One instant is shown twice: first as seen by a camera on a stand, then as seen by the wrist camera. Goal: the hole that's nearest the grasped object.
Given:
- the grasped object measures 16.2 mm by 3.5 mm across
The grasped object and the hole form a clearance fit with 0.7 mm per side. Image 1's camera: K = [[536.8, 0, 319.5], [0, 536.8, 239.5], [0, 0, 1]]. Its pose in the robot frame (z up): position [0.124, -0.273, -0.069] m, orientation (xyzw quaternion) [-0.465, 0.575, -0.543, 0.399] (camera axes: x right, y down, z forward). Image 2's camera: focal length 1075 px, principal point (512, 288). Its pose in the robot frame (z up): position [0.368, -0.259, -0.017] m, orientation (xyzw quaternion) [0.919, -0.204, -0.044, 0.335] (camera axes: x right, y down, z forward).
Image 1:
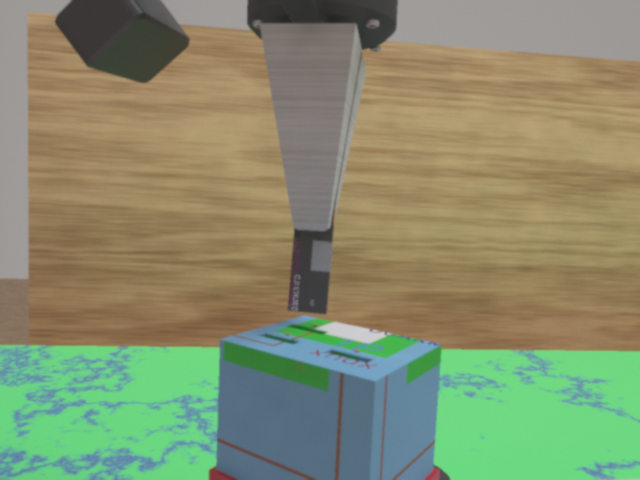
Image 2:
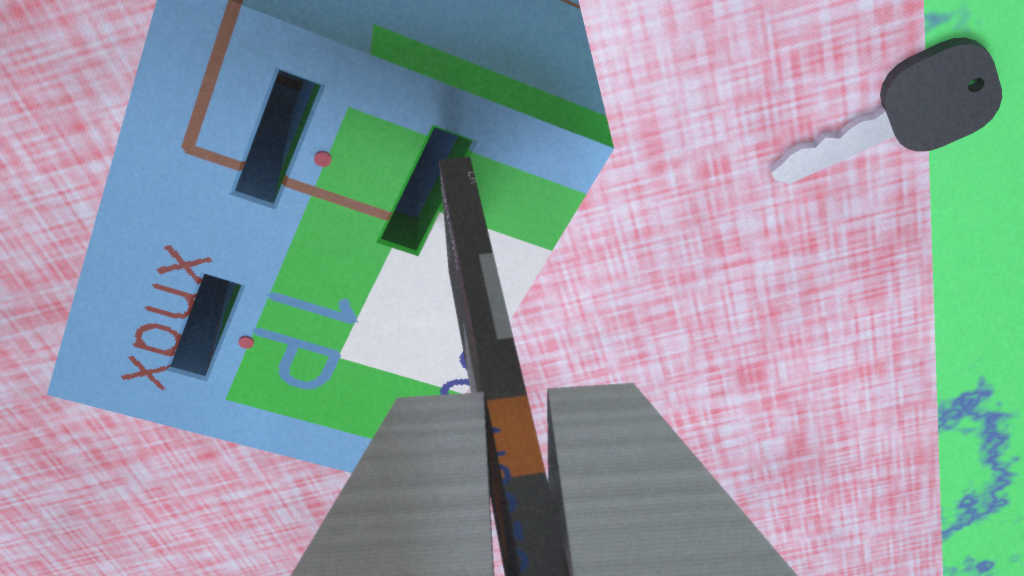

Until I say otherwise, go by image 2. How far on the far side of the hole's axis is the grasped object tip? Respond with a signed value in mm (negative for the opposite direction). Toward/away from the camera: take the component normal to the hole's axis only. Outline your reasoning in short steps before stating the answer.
Image 2: tip at (458, 215), hole at (425, 193)
Image 1: tip at (307, 312), hole at (307, 328)
Let g be the gap along the axis, d the offset away from image 2's camera, and s the offset to the right in image 2
s ≈ 4.0 mm
In image 2 it looks 2.5 mm out along the axis: 0.56 g + 0.83 d - 0.02 s = 2.5
In image 1 it looks 6.9 mm out along the axis: 0.97 g - 0.05 d + 0.25 s = 6.9
Solving: g = 6.0 mm, d = -1.0 mm
=> -1.0
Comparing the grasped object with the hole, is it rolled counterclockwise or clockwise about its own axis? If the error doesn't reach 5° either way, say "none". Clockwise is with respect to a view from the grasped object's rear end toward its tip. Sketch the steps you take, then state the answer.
Across its tip, its midline runs from (443, 217) to (473, 213)
Matched to the hole, that would run from (444, 211) to (472, 219)
So it's rolled about 27° counterclockwise
=> Counterclockwise
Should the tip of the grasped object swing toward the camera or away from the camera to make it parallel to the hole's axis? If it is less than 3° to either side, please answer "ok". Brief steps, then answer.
Tip at (458, 215)
30 mm back along its center line: (497, 401)
If it were straight, that would be at (464, 399)
The difference has a component of 3.6 px away from the camera
At about 7.45 px/mm, that's 3.6 / 7.45 = 0.5 mm
Its rear end leans asin(0.5 / 30) = 1° that way, so its tip points toward the camera
=> ok
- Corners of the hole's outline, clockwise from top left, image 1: (286, 326), (293, 324), (328, 331), (321, 334)
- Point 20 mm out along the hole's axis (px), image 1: (309, 280)
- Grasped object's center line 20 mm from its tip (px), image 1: (311, 264)
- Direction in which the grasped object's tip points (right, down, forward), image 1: [-0.08, 1.00, -0.01]
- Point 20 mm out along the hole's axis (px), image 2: (423, 299)
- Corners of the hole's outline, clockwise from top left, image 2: (434, 129), (472, 143), (416, 252), (380, 240)
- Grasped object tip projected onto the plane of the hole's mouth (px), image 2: (457, 186)
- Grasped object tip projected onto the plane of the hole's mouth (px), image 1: (306, 326)
